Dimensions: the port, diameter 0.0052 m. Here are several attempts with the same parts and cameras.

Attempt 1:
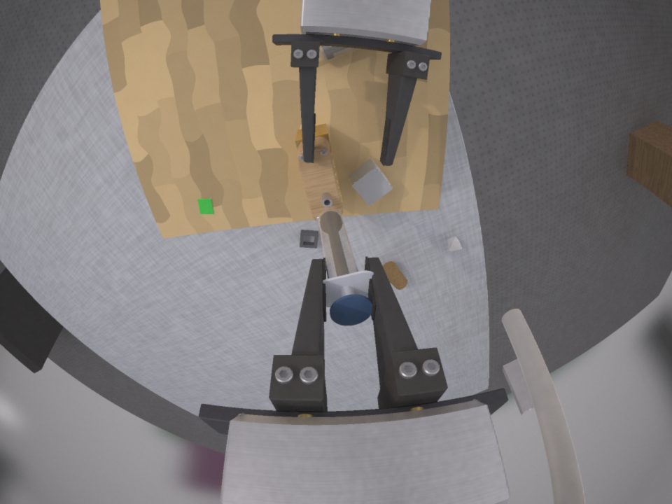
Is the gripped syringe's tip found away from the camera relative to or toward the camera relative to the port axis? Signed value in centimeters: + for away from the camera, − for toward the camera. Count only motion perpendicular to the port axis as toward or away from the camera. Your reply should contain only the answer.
0.15
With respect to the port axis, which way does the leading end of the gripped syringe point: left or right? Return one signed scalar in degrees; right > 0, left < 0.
-3.3
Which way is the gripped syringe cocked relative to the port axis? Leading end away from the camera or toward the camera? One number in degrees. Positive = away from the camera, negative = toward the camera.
1.4
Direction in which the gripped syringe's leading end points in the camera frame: [-0.13, -0.58, 0.80]
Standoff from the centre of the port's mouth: 0.46 cm

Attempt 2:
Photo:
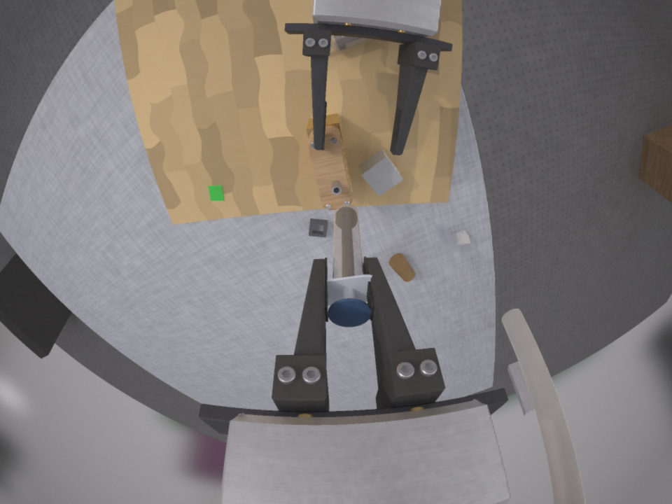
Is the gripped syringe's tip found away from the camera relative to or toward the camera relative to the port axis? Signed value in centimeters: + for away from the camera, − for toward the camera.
0.53
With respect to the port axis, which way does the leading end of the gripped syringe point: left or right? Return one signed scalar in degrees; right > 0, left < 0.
2.2
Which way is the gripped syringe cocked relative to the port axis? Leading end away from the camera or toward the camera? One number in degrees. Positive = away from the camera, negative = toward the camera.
-0.2
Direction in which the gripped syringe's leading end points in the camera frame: [0.01, -0.63, 0.77]
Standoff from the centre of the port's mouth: 1.04 cm

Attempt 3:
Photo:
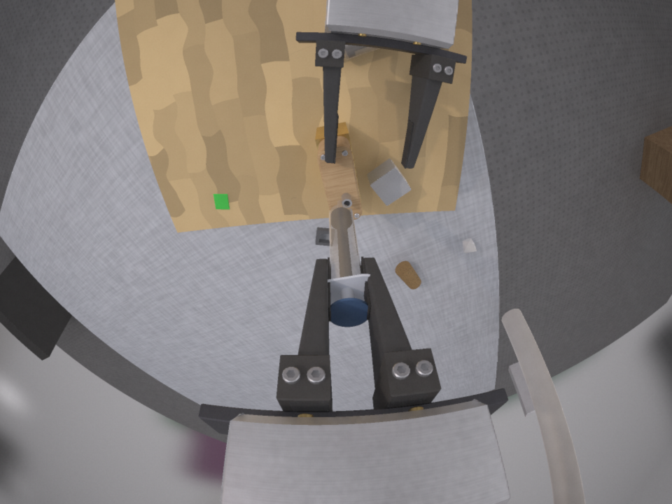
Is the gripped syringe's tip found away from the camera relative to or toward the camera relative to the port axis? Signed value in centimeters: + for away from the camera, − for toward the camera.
-0.31
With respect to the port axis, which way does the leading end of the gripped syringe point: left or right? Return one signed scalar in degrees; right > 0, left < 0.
0.0
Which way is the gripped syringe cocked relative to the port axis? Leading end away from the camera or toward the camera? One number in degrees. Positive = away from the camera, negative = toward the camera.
0.0
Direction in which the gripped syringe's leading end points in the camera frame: [-0.03, -0.63, 0.78]
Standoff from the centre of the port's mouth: 0.19 cm

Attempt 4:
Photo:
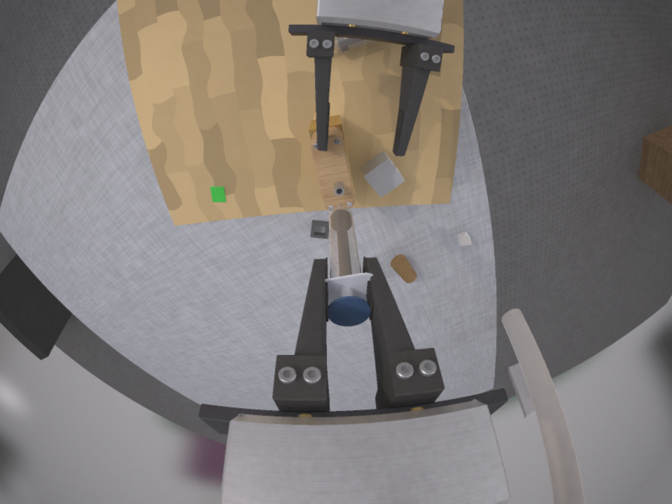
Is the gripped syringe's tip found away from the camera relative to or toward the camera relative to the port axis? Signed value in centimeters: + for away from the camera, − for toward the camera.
0.67
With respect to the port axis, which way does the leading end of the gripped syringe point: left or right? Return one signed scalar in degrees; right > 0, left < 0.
-0.1
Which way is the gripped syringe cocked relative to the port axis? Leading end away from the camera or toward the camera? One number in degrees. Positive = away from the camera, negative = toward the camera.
1.2
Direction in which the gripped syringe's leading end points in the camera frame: [-0.03, -0.60, 0.80]
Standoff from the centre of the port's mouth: 1.05 cm

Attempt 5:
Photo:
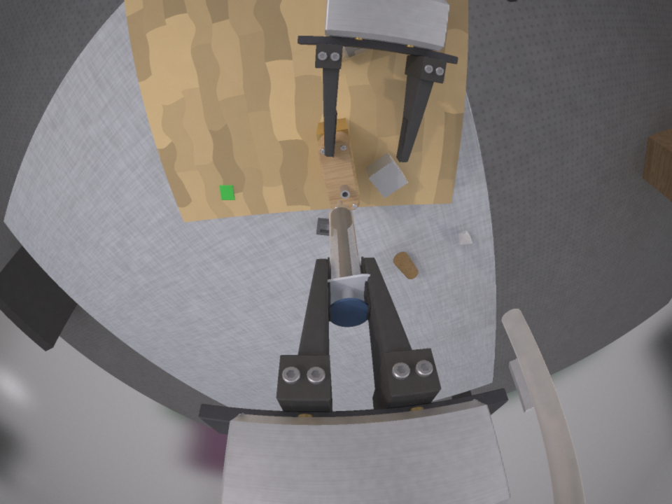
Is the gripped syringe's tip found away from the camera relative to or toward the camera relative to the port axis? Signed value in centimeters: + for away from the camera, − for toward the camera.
-0.42
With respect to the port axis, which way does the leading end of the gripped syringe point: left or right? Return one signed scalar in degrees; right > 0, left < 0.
-1.0
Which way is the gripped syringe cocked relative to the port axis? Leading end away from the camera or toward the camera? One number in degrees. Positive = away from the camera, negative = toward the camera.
1.3
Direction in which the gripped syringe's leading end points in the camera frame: [-0.03, -0.63, 0.78]
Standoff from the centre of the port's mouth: 1.96 cm

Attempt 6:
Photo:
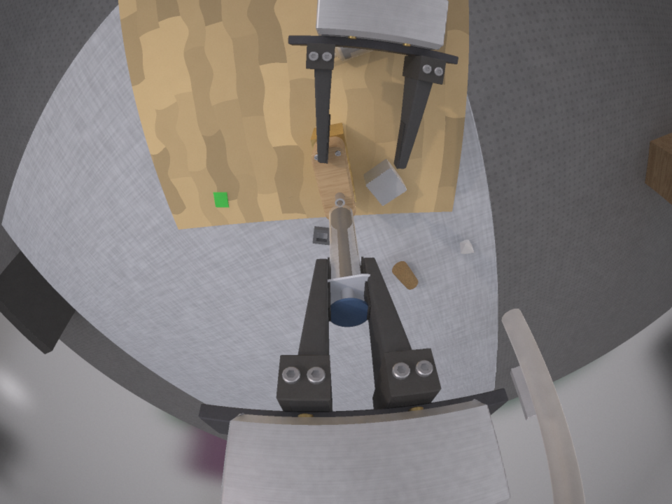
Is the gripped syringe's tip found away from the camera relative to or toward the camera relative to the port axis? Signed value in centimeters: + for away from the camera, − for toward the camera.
-0.40
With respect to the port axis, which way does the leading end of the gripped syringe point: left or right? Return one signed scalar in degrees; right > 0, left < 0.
-1.4
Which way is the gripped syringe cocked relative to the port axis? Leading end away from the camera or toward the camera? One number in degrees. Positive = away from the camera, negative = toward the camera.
-0.1
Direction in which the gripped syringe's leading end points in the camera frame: [-0.03, -0.63, 0.78]
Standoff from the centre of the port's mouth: 0.60 cm

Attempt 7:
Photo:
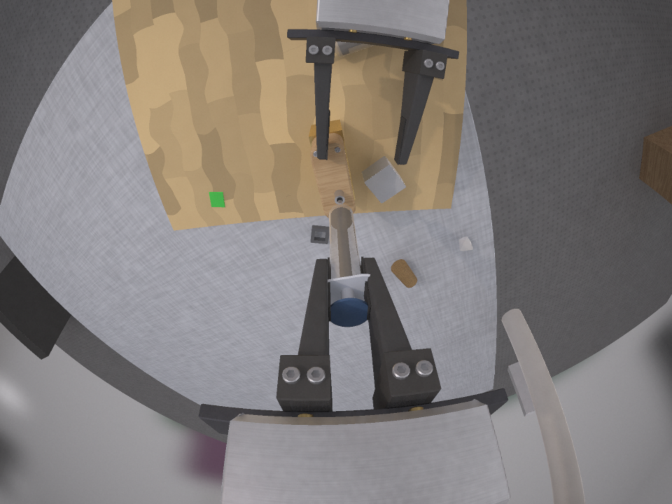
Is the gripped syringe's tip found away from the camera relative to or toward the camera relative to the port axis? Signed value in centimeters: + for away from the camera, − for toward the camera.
0.00
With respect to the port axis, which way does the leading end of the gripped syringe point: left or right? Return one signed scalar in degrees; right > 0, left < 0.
0.0
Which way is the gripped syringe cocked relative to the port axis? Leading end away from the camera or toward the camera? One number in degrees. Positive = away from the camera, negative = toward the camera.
0.0
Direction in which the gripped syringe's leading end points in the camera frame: [-0.03, -0.63, 0.78]
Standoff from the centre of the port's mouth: 0.32 cm

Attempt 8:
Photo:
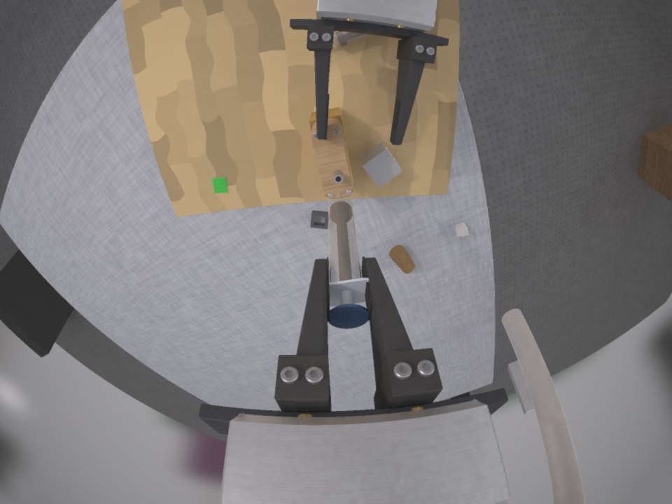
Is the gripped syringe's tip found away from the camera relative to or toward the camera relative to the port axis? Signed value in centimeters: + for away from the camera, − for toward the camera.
0.21
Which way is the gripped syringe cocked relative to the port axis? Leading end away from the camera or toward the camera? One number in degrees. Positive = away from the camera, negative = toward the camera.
-5.9
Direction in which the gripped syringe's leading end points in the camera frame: [-0.03, -0.70, 0.71]
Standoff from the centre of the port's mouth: 2.25 cm
